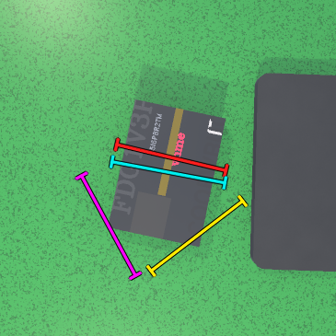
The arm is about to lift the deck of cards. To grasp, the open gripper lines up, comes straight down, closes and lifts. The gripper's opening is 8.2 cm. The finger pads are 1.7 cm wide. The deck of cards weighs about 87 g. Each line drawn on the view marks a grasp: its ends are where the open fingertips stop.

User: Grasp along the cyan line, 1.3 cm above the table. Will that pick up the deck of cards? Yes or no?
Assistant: Yes
